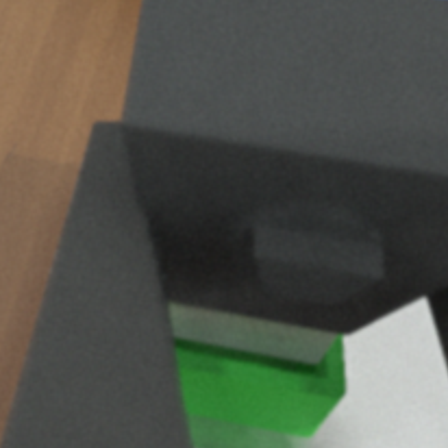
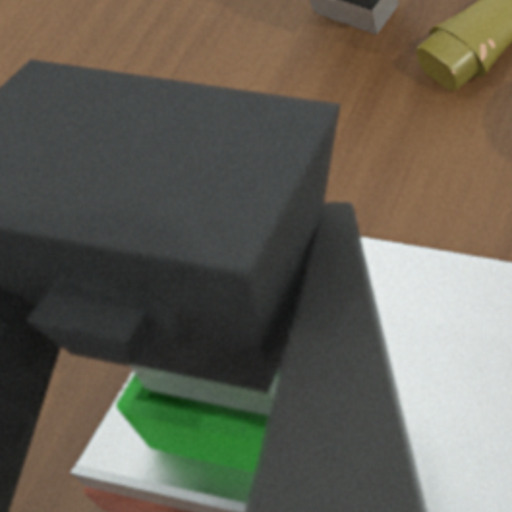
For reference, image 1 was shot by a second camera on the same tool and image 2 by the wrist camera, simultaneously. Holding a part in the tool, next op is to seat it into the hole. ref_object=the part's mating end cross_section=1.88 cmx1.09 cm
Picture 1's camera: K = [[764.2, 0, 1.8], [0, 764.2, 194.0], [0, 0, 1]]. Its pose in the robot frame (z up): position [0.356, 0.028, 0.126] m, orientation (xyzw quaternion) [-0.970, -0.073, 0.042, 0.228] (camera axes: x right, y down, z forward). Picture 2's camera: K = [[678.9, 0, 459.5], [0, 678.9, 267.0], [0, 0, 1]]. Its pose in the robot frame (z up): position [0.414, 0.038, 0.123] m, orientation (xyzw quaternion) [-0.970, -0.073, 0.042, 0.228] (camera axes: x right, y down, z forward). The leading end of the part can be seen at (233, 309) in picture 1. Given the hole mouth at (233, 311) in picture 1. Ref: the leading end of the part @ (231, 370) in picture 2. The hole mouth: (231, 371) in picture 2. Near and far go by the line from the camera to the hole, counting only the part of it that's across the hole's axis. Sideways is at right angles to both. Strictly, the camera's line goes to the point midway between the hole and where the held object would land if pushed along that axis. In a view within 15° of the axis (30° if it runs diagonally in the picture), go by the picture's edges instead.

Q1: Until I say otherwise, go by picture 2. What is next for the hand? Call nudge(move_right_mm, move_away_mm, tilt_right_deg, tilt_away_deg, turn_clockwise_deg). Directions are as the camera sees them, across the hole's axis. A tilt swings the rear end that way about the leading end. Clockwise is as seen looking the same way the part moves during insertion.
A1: nudge(-0.1, -0.1, 0, 0, 0)
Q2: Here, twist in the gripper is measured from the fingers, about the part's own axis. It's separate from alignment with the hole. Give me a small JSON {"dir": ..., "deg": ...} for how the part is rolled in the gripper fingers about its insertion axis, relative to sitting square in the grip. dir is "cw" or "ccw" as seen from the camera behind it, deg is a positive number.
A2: {"dir": "cw", "deg": 12.6}
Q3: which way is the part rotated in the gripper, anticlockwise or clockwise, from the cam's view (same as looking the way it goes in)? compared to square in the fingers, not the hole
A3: clockwise
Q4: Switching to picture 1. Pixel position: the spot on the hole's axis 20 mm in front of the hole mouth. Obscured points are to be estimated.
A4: (280, 208)
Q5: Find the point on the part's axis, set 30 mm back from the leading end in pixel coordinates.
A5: (312, 136)
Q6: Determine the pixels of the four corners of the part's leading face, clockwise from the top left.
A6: (162, 261), (309, 288), (311, 363), (154, 332)
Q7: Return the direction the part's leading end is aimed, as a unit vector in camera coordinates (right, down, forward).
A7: [0.00, 0.64, 0.77]
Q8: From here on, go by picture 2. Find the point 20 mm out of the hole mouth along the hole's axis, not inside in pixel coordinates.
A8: (185, 279)
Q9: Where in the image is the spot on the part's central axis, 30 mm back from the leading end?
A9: (155, 215)
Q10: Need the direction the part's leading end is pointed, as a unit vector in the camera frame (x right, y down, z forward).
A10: [0.00, 0.64, 0.77]
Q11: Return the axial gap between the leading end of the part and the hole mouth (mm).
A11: 0.2 mm
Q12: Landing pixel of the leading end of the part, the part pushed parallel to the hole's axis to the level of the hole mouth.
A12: (232, 370)
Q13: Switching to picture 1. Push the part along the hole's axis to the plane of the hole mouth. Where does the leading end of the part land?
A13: (233, 310)
